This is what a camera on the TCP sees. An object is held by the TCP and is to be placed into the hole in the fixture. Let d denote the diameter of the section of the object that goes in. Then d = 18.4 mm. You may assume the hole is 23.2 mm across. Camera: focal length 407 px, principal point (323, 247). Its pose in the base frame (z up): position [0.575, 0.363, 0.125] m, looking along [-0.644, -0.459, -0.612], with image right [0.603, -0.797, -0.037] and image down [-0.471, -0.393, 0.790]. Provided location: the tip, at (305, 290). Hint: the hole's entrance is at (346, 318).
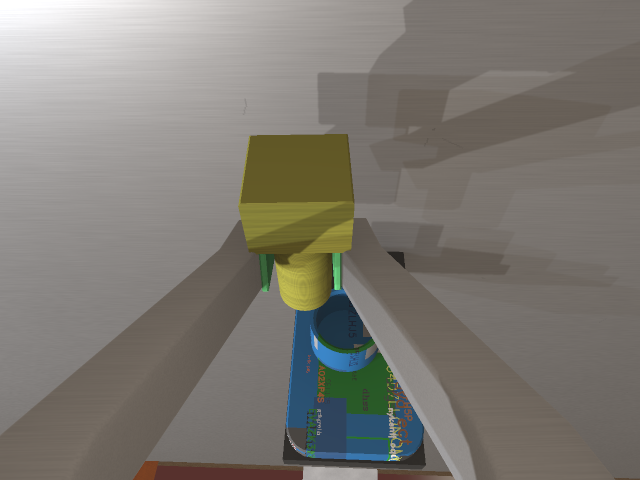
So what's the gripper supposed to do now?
Shift the object 15 mm right and 5 mm closer to the camera. Then push it straight in.

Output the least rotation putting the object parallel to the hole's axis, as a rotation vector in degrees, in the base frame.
[1, -1, 0]

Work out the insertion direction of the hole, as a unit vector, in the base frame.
[-0.80, -0.61, 0.00]

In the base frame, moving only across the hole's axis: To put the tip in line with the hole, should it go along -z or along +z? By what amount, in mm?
+z, 4 mm

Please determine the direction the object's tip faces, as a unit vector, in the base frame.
[-0.79, -0.61, 0.02]

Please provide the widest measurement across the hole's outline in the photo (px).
62 px

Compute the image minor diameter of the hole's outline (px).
55 px

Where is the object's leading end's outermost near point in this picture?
(305, 309)

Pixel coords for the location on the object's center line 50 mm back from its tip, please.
(298, 187)

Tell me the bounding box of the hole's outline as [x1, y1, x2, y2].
[316, 291, 377, 347]

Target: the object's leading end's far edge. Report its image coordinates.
(306, 273)

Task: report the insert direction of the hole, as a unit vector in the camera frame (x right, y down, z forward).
[0.00, 0.61, 0.79]

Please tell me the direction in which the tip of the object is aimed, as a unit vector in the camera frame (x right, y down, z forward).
[0.00, 0.63, 0.78]

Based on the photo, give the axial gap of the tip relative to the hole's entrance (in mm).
12 mm

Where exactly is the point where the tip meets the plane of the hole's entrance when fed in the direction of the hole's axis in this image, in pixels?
(307, 306)
